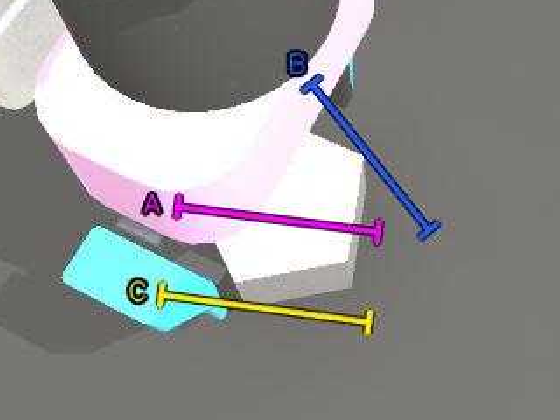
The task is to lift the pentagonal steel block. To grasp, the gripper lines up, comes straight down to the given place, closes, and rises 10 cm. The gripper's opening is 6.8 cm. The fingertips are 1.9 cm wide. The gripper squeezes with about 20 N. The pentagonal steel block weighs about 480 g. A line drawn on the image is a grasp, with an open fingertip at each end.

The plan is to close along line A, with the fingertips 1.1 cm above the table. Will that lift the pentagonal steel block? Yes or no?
Yes
